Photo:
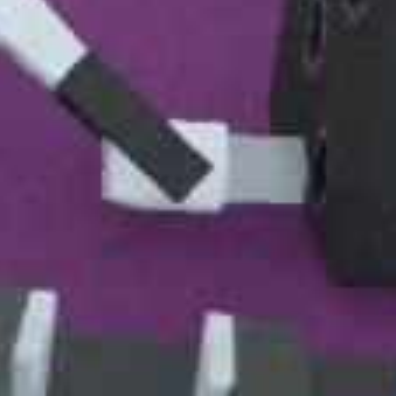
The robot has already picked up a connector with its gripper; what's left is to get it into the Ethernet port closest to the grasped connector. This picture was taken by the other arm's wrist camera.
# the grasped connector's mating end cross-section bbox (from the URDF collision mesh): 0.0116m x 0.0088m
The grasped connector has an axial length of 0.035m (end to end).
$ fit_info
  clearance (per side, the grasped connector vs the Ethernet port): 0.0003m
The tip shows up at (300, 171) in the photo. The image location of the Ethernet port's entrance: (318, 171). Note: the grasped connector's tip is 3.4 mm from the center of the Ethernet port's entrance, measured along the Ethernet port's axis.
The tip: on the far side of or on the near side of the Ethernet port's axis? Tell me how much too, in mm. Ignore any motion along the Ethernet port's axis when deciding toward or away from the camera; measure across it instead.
Hard to tell from this view: probably between 4.0 mm to the near side and 6.0 mm to the far side. I'd look again from closer, or from another side.
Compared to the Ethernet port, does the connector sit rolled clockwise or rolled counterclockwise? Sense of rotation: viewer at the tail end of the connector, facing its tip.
counterclockwise
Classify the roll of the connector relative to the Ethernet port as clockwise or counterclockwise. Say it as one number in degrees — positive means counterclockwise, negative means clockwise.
32
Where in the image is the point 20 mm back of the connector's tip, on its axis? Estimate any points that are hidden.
(190, 167)
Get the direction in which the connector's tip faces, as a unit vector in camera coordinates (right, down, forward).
[0.99, 0.02, 0.13]
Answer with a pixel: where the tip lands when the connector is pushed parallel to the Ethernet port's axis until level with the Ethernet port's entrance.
(318, 171)
